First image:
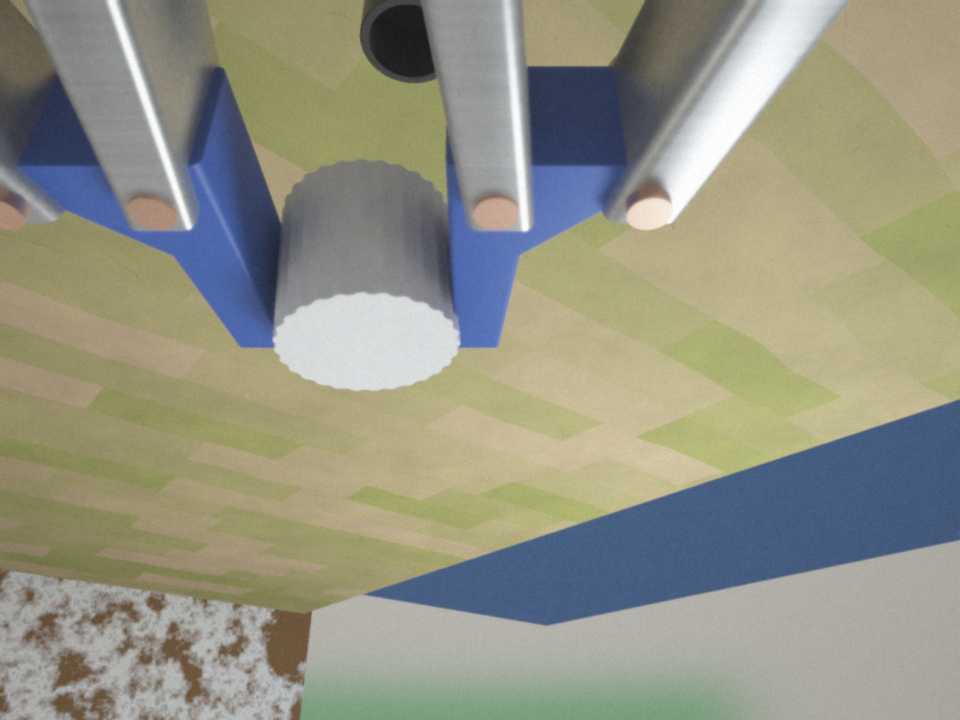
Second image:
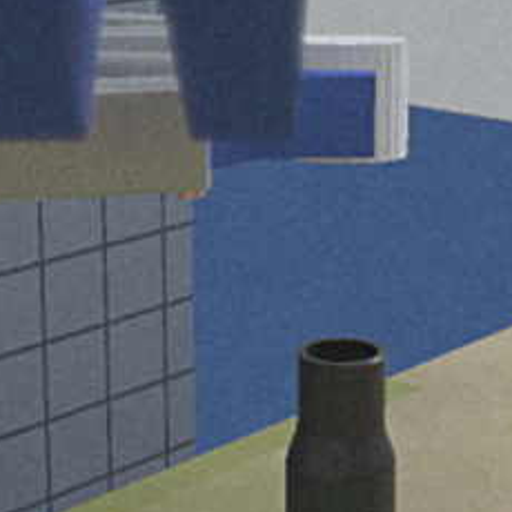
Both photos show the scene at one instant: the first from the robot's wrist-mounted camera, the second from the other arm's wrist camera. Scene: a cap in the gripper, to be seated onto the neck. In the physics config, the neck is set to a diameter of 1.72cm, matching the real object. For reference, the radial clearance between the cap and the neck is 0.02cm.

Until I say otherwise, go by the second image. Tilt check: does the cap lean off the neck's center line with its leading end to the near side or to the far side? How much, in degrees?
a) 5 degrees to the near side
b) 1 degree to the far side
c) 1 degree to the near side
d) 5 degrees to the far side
a

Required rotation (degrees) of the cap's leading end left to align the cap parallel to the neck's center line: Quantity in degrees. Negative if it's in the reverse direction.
0

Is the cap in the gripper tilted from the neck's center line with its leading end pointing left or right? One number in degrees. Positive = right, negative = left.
0

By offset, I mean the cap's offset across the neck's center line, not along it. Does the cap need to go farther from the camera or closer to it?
Farther from the camera, by 4.2 mm.

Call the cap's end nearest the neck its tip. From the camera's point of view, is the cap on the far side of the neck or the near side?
The near side
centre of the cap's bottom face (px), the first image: (367, 220)
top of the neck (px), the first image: (410, 42)
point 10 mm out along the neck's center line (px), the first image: (407, 82)
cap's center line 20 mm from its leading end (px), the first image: (368, 339)
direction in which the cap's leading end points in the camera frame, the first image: [-0.08, -0.86, 0.51]
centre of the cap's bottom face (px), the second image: (343, 154)
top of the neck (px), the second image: (341, 350)
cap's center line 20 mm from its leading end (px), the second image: (343, 45)
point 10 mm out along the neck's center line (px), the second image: (341, 300)
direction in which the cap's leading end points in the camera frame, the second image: [-0.01, 0.99, 0.14]
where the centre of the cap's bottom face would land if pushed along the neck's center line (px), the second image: (341, 357)
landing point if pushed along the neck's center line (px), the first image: (385, 43)

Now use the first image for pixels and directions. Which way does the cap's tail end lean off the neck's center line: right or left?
right
